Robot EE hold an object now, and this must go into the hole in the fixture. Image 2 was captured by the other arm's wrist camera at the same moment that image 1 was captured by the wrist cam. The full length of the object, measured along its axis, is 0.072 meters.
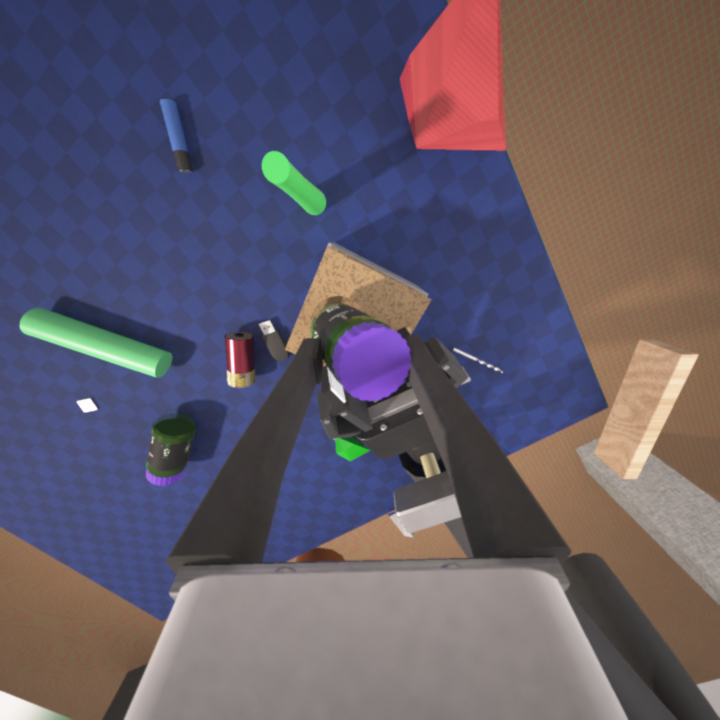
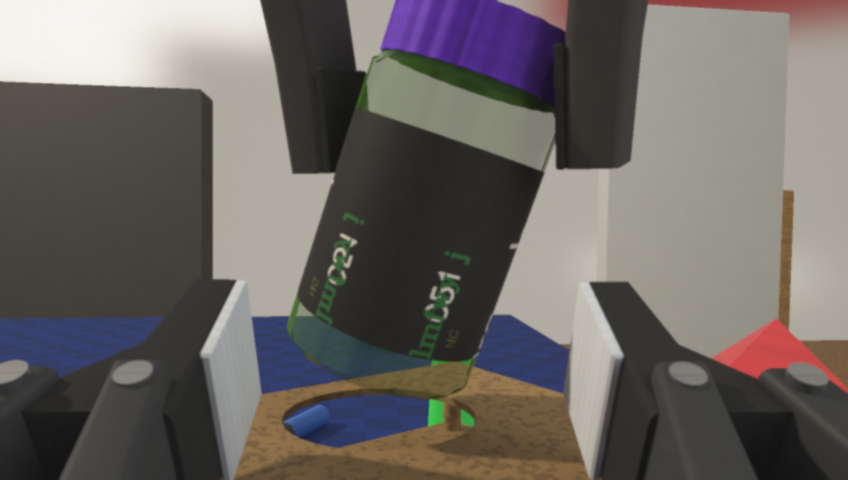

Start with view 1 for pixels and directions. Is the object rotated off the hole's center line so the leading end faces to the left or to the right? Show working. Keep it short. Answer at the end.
Leading end at (337, 331)
50 mm back along its center line: (361, 352)
If it were straight, that would be at (331, 357)
The difference has a component of 27.5 px to the right
At about 1.82 px/mm, that's 27.5 / 1.82 = 15.1 mm
Its rear end leans asin(15.1 / 50) = 18° that way, so its leading end points to the left
Answer: left
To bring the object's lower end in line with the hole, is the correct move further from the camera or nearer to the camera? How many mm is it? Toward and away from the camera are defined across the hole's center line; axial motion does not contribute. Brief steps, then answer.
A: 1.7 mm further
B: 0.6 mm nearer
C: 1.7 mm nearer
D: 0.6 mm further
View 1: leading end at (337, 331), hole at (338, 323)
View 2: leading end at (376, 357), hole at (380, 414)
Let g be the gap along the axis, d the offset away from view 1's camera, and s the offset to the right in view 1
s ≈ 0.4 mm
In view 1 it looks 5.1 mm out along the axis: 0.27 g + 0.96 d = 5.1
In view 2 it looks 11.7 mm out along the axis: 0.95 g - 0.22 d - 0.22 s = 11.7
Solving: g = 12.8 mm, d = 1.7 mm
Answer: C
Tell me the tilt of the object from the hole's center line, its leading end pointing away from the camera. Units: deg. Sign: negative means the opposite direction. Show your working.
Leading end at (337, 331)
50 mm back along its center line: (361, 352)
If it were straight, that would be at (331, 357)
The difference has a component of 10.6 px nearer to the camera
At about 1.69 px/mm, that's 10.6 / 1.69 = 6.3 mm
Its rear end leans asin(6.3 / 50) = 7° that way, so its leading end points further from the camera
Answer: 7
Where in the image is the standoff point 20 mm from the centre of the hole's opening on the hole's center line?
(337, 331)
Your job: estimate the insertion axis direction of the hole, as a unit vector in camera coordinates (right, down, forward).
[0.00, -0.39, 0.92]
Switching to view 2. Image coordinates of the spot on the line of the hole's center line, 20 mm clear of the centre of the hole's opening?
(381, 322)
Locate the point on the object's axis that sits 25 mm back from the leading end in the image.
(413, 247)
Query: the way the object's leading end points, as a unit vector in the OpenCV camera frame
[-0.32, 0.94, 0.14]
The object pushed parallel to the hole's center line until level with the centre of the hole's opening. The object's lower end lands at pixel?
(375, 416)
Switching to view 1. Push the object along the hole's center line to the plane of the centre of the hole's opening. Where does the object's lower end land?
(338, 326)
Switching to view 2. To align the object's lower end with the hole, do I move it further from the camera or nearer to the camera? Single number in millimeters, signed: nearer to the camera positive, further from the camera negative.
-1.5
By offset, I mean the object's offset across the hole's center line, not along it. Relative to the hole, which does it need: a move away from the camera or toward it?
away
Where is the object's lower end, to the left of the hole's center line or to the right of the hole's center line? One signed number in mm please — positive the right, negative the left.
-0.9
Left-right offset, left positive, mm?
0.9 mm
